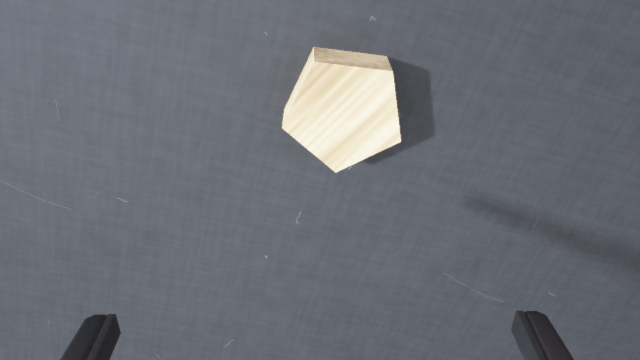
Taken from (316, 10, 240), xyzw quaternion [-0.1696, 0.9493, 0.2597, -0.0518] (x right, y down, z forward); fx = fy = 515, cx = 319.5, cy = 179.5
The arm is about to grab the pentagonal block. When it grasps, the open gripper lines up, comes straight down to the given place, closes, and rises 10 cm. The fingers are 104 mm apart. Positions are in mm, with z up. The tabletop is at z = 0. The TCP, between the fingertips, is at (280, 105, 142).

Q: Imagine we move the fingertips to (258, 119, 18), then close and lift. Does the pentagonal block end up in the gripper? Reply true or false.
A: false

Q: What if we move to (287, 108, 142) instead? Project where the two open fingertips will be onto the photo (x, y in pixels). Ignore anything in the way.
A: (91, 324) and (484, 321)

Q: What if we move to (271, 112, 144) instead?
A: (147, 354) and (531, 350)

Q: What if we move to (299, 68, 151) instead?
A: (40, 211) and (539, 208)

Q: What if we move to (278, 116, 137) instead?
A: (127, 333) and (493, 330)

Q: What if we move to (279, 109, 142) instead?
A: (120, 331) and (509, 328)

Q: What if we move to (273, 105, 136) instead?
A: (153, 311) and (527, 308)

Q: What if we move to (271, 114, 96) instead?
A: (184, 246) and (478, 244)

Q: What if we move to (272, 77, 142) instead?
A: (170, 251) and (601, 248)
